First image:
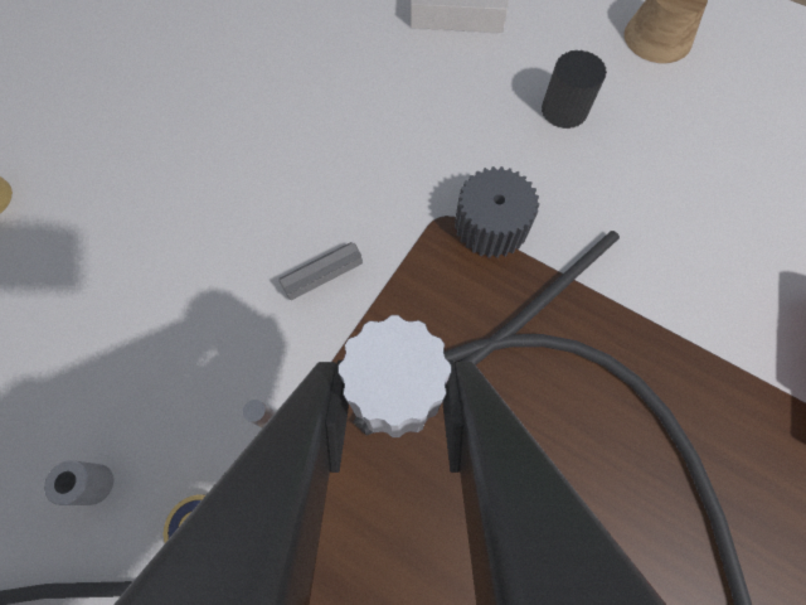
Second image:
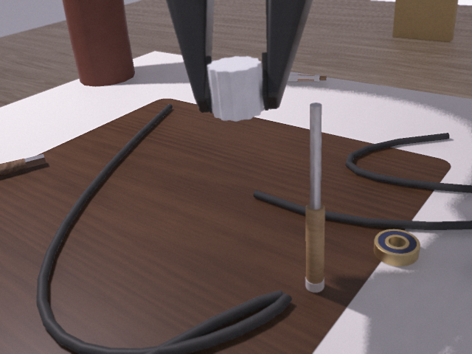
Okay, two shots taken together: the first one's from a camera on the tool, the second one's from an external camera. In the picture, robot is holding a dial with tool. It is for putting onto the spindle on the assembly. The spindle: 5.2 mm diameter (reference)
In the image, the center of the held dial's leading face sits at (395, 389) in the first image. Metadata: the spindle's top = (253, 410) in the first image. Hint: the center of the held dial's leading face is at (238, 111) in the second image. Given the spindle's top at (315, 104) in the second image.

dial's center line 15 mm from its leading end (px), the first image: (395, 375)
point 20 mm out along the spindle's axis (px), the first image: (224, 392)
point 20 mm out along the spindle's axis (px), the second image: (315, 59)
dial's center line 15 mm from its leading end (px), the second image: (235, 77)
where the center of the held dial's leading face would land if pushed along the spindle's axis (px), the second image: (238, 112)
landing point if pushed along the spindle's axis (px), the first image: (395, 389)
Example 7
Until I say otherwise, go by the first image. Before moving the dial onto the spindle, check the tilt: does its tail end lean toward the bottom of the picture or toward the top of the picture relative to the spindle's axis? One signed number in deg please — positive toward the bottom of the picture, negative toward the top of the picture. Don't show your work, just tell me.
1
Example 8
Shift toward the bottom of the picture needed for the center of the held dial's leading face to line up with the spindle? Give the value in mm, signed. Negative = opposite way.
4.8
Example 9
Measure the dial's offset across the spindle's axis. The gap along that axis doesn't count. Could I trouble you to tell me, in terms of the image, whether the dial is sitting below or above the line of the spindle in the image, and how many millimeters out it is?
Above, 4.8 mm
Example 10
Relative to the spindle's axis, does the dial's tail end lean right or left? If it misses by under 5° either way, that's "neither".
neither
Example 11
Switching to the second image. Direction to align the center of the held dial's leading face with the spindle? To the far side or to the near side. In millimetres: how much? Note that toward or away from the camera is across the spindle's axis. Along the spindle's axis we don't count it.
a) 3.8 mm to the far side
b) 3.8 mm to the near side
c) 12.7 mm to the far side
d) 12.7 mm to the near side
a
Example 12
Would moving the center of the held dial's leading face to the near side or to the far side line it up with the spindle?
far side
